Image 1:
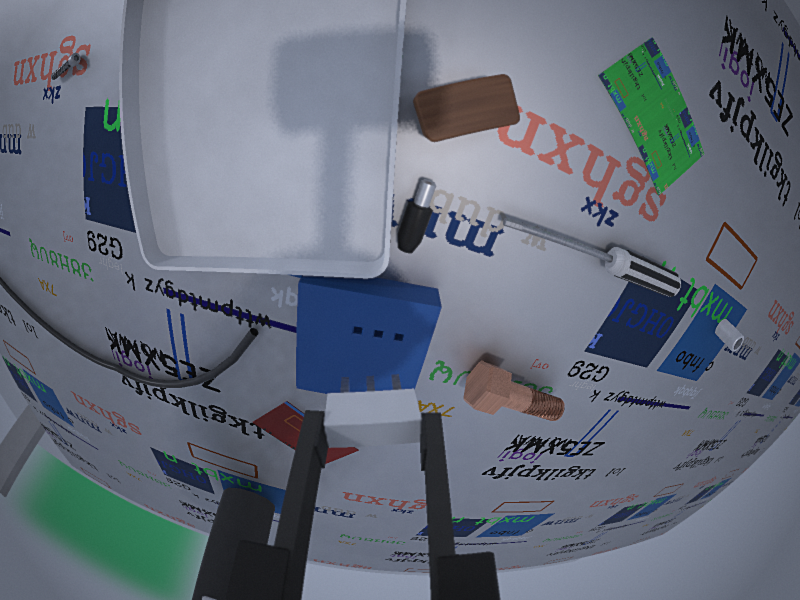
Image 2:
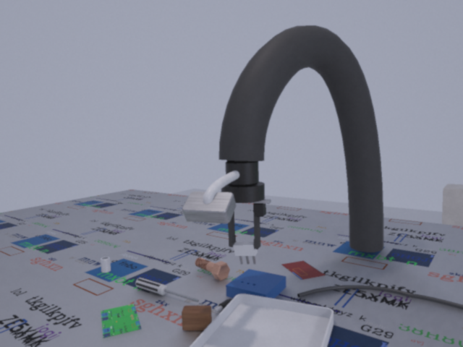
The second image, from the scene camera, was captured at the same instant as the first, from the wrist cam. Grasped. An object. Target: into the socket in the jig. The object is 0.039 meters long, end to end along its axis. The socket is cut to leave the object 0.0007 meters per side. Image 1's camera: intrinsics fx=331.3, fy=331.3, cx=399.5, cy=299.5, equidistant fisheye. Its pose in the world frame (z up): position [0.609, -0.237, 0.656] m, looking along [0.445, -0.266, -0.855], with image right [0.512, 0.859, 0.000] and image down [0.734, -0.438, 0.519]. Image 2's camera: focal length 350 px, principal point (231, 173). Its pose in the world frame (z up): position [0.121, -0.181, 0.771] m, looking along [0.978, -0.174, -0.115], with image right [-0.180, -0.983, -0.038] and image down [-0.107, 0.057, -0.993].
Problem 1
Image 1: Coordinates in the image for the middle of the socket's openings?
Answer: (378, 334)
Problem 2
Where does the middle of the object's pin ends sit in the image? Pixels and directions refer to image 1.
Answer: (370, 378)
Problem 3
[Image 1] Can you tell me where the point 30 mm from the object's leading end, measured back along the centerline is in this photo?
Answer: (372, 420)
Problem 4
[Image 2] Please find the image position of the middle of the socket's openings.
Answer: (248, 283)
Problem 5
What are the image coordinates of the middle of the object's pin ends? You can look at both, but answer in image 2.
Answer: (248, 263)
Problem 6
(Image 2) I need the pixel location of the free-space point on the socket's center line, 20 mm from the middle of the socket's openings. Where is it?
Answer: (247, 272)
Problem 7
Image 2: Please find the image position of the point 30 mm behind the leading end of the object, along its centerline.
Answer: (245, 248)
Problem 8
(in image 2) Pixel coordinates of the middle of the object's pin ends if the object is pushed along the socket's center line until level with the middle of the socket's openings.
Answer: (249, 283)
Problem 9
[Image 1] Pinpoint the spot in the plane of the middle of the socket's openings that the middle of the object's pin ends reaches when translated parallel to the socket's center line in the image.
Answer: (374, 333)
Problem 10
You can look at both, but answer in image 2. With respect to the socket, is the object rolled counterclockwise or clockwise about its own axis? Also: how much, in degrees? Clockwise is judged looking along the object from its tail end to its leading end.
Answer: Counterclockwise, 11°
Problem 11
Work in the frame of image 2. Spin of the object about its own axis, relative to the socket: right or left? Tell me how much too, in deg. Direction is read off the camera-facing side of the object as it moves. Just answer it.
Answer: Right, 11°
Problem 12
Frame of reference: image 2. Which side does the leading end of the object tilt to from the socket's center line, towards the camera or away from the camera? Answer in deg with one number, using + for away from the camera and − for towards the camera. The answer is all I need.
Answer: 7
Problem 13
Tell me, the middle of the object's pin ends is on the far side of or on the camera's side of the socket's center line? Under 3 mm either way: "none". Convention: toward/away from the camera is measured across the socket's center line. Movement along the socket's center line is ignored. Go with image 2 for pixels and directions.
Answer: none
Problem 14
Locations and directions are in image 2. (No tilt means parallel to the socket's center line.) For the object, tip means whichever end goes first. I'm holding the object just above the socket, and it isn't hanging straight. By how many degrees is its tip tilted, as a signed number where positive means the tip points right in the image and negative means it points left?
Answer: 9°
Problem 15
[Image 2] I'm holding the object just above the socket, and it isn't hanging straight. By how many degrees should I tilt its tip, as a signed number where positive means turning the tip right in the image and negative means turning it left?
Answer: -9°
